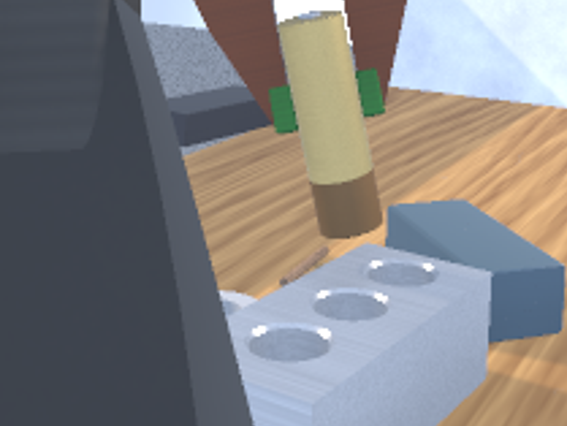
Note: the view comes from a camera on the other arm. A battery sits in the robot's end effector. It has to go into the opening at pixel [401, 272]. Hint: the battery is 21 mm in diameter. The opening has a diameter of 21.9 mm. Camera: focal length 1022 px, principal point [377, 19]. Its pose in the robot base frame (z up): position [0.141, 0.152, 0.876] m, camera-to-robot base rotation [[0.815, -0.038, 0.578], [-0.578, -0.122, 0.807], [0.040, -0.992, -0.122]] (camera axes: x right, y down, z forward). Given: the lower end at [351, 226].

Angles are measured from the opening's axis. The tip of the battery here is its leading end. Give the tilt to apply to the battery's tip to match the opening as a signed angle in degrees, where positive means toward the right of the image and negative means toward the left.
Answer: -13°
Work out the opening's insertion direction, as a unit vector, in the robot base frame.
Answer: [0.00, 0.00, -1.00]
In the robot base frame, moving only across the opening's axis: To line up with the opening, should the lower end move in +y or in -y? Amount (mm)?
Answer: 14.5 mm -y
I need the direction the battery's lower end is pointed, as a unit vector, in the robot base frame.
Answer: [0.20, -0.10, -0.97]
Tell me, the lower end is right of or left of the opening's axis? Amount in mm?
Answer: 16.6 mm left
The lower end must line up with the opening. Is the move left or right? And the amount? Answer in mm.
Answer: 16.6 mm right
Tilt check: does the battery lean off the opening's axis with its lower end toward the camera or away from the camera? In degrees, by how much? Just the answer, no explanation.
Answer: 2° away
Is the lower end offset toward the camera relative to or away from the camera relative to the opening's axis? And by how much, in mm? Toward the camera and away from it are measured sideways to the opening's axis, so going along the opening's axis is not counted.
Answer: Unclear from this view: probably between 0.0 mm and 11.0 mm away. I'd look again from closer, or from another side.
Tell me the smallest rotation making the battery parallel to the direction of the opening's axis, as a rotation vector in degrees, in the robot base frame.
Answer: [6, 12, 0]
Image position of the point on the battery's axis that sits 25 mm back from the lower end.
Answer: [337, 153]
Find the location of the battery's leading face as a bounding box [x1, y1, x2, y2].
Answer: [320, 214, 383, 239]
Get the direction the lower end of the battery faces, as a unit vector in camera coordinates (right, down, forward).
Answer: [0.18, 0.97, 0.16]
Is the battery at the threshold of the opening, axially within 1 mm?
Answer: No
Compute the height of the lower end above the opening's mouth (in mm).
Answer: 12.4
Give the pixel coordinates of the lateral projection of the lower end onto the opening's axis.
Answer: [403, 234]
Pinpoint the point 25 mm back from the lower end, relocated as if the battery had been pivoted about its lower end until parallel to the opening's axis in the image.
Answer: [354, 151]
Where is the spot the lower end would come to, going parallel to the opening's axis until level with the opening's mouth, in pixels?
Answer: [350, 263]
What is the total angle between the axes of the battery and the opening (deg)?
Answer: 13
